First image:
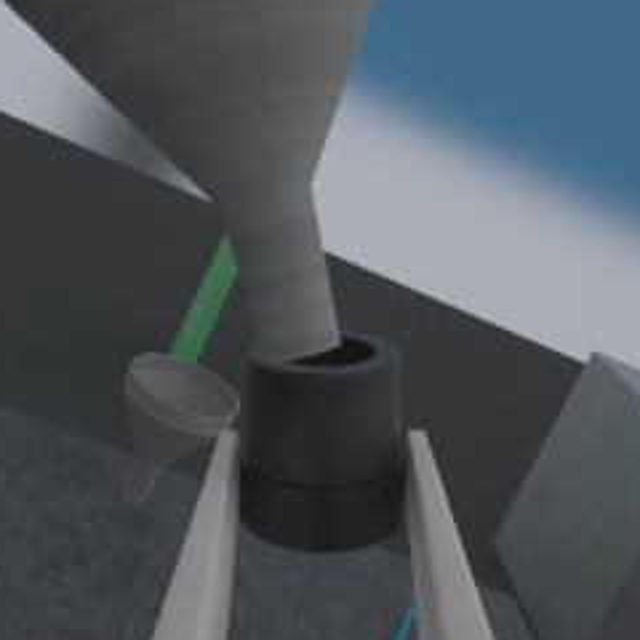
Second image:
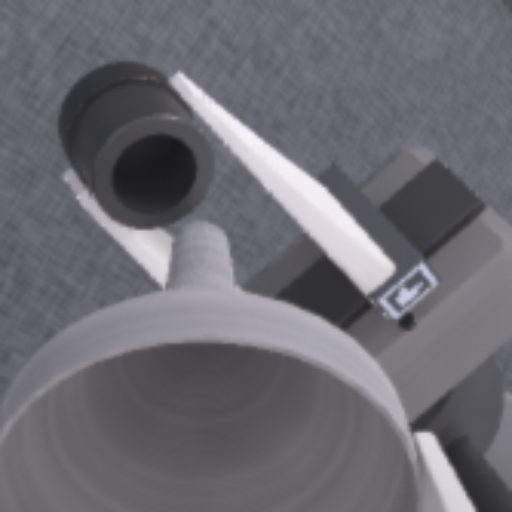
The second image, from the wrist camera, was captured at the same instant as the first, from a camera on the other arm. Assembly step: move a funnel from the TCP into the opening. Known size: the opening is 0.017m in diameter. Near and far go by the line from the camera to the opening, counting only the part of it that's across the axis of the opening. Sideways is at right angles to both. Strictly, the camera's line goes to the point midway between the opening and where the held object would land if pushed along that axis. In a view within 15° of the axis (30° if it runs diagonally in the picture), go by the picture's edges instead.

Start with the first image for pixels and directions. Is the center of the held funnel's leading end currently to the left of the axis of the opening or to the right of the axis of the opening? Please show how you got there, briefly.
Tip at (303, 352), opening at (324, 350)
Gap along the axis ≈ 4.6 mm
Pushed straight in, it lands at (302, 384)
Its miss has a component of 20.8 px left
Scale that way ≈ 6.59 px/mm
Offset = 20.8 / 6.59 = 3.2 mm
Answer: Left
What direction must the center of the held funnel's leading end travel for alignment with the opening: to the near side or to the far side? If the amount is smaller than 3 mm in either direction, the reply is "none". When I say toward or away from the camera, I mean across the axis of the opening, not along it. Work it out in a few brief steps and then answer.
The first image: tip at (303, 352), opening at (324, 350)
The second image: tip at (200, 246), opening at (155, 174)
Let g be the gap along the axis, d the offset away from the first image's camera, and s the offset to the right in the first image
s ≈ -3.2 mm
In the first image it looks -0.4 mm out along the axis: 0.95 g + 0.3 d = -0.4
In the second image it looks 16.5 mm out along the axis: 0.51 g - 0.85 d - 0.16 s = 16.5
Solving: g = 4.6 mm, d = -16.0 mm
Answer: Far side
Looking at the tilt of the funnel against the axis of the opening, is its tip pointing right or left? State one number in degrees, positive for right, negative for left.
+15
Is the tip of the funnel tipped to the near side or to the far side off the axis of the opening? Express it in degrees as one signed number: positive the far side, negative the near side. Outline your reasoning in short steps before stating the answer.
If it were straight, the funnel would be seen about 73° from end-on
It's seen about 84° from end-on
Its tail end leans 84 - 73 = 11° to the far side, so its tip points to the near side
Answer: -11
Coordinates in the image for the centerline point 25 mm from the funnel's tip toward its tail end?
(261, 182)
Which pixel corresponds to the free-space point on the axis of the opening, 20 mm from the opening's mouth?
(325, 227)
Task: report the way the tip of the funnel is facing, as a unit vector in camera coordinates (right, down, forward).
[0.24, 0.97, -0.08]
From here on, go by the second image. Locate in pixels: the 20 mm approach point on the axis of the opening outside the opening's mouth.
(186, 223)
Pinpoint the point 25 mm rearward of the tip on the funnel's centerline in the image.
(200, 323)
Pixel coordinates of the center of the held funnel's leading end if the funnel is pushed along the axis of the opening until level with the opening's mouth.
(193, 234)
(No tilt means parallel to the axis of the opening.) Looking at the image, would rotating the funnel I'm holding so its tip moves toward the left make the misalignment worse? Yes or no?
No
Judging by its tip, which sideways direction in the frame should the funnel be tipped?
Left
